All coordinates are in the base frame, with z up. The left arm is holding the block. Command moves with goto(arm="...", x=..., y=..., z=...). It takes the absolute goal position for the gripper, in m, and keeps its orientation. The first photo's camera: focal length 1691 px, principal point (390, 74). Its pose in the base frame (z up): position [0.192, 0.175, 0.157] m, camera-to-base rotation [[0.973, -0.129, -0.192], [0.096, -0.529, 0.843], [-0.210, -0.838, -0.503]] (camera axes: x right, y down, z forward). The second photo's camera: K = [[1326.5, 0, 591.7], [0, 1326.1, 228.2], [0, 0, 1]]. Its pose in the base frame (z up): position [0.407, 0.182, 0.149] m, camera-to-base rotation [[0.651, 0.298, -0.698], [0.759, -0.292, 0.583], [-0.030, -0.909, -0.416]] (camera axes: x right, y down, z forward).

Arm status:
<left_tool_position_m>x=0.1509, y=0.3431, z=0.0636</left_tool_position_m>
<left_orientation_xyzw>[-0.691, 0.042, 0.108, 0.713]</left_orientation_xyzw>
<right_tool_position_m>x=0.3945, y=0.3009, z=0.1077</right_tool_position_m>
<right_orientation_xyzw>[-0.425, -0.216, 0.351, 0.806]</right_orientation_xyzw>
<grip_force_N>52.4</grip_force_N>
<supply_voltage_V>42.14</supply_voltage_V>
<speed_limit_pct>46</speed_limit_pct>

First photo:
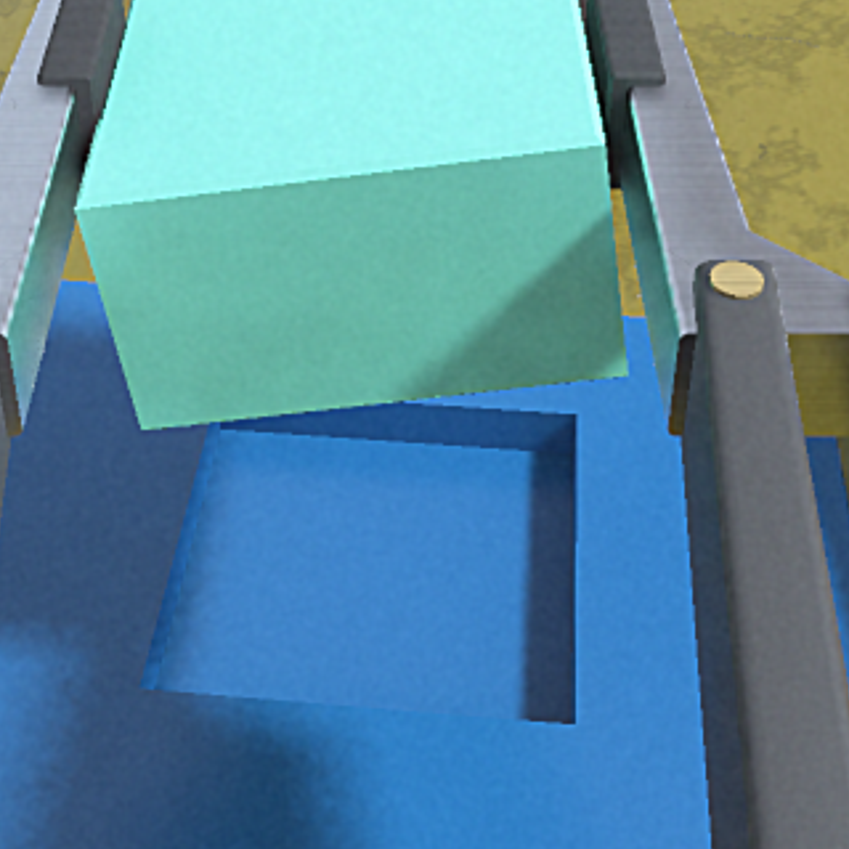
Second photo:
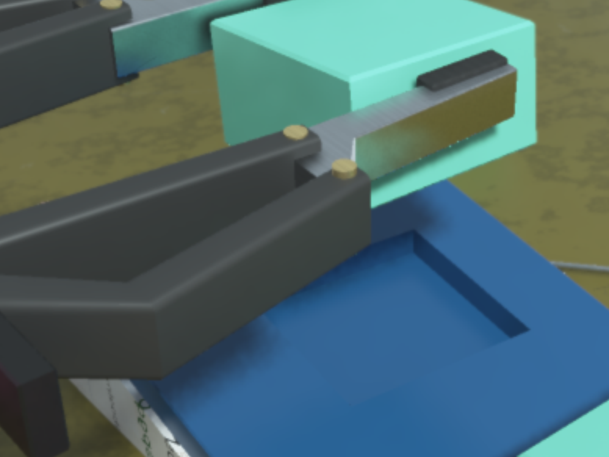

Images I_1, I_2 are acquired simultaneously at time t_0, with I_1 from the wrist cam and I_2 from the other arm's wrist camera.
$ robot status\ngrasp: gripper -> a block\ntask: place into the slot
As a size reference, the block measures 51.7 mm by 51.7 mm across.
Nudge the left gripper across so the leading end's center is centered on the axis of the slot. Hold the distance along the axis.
goto(arm="left", x=0.1497, y=0.3465, z=0.0639)
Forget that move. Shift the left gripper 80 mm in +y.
goto(arm="left", x=0.1509, y=0.4231, z=0.0636)
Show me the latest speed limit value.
46%
